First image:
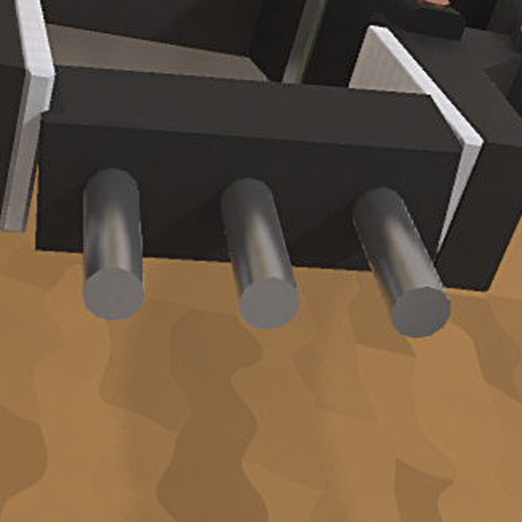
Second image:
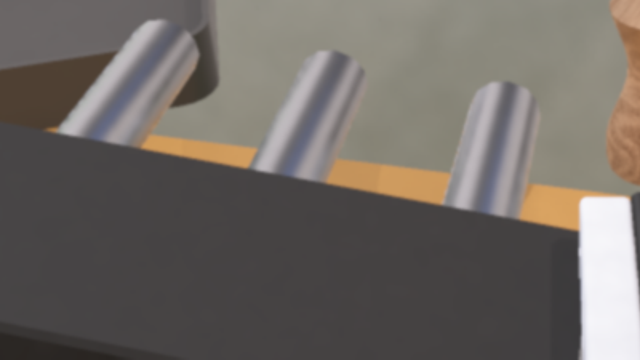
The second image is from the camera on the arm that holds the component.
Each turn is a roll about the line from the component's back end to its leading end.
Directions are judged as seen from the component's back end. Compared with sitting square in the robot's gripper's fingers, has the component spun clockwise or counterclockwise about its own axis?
Clockwise
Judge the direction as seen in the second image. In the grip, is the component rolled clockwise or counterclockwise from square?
Clockwise
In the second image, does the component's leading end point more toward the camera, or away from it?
Away
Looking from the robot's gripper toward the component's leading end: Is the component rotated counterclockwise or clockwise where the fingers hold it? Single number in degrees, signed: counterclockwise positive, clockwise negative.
-7.4
